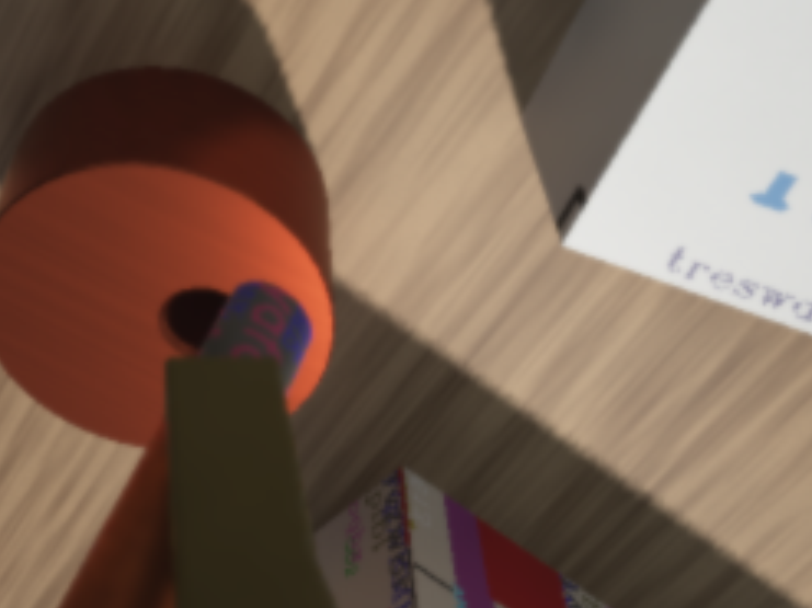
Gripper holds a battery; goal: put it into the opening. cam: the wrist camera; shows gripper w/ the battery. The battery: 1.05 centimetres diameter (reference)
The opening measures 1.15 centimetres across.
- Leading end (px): (271, 316)
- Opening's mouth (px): (205, 324)
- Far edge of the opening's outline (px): (203, 355)
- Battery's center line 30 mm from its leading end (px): (164, 531)
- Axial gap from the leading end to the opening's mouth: 17.8 mm
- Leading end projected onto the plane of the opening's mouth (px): (273, 214)
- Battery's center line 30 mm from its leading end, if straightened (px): (266, 565)
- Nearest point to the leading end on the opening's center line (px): (194, 434)
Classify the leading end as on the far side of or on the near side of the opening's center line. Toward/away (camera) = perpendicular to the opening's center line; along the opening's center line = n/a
Near side
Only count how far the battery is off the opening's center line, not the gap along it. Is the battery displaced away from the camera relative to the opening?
No
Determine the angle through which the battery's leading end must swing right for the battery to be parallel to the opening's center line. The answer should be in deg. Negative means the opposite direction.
-19
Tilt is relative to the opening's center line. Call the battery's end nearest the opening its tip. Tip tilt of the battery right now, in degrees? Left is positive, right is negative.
-19°
